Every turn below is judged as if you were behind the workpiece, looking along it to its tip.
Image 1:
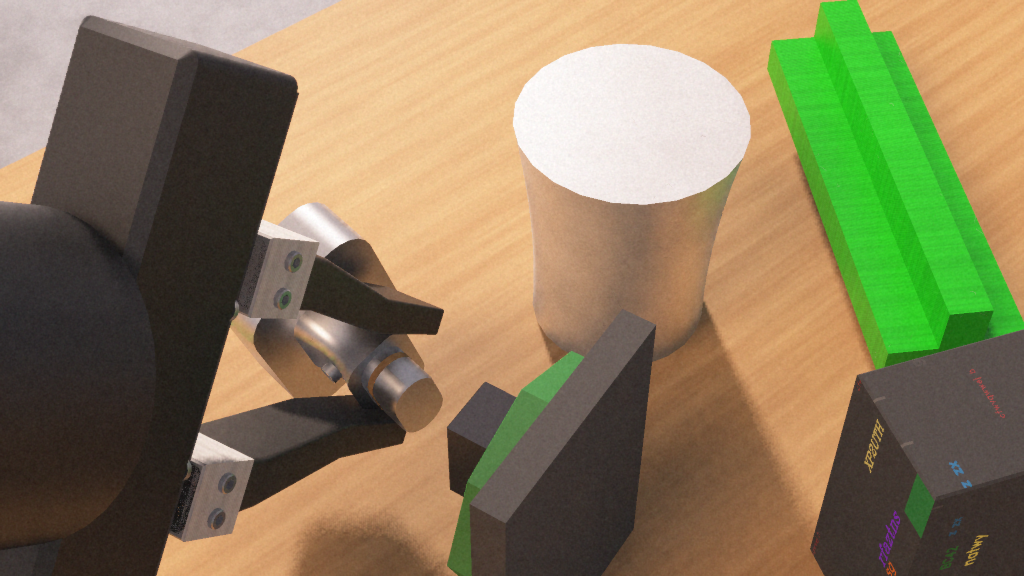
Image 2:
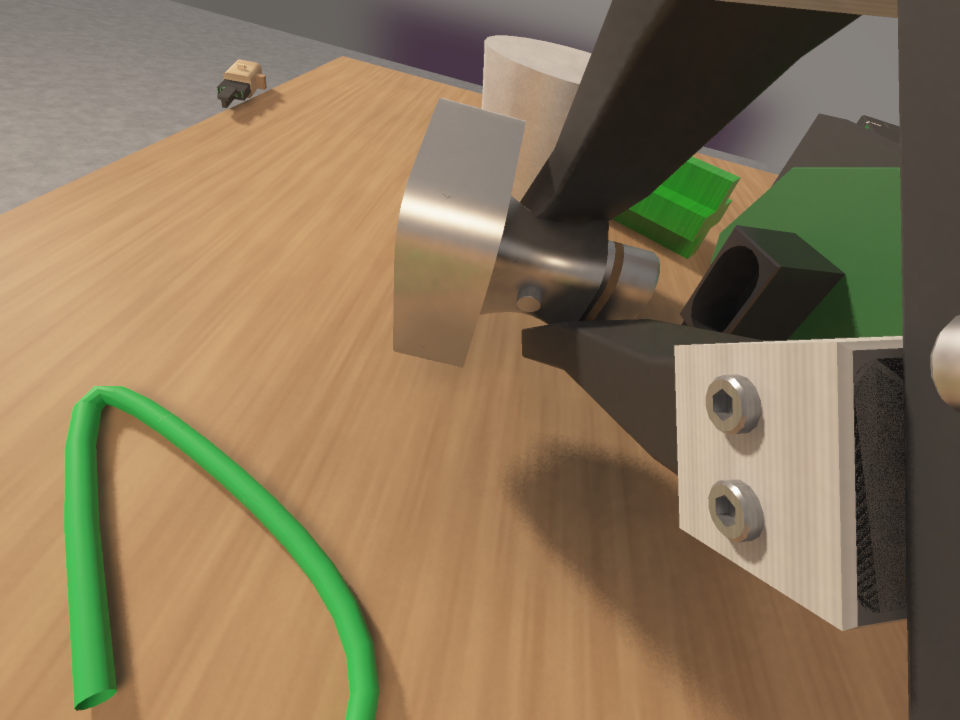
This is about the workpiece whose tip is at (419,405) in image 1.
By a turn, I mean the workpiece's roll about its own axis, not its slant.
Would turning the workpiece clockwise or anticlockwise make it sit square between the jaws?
Clockwise
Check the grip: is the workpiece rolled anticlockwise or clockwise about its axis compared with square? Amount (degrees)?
Anticlockwise, 31°
